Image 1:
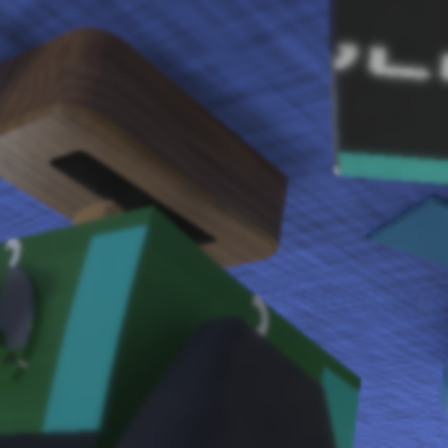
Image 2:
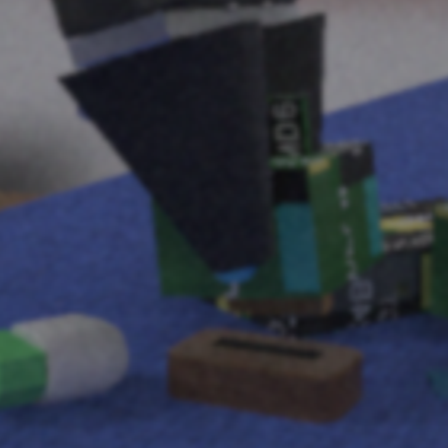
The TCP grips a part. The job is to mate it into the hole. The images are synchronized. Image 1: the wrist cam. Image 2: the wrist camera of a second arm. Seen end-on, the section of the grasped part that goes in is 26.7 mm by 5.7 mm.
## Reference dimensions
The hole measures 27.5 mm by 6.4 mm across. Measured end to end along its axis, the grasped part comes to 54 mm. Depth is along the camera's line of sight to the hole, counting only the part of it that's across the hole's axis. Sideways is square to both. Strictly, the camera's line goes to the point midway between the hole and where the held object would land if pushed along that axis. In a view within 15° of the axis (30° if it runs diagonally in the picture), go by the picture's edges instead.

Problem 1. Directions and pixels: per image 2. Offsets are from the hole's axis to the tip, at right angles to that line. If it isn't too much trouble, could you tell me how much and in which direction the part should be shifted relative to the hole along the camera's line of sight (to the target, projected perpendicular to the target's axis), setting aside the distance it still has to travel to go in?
4.9 mm toward the camera
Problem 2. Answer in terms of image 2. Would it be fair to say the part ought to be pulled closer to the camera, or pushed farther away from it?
pulled
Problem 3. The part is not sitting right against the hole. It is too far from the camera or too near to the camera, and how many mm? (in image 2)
Too far from the camera, by 4.9 mm.
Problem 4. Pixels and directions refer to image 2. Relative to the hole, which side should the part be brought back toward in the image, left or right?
Left
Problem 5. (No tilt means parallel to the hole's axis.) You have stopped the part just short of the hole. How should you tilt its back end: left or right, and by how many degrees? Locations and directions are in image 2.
Right, 7°
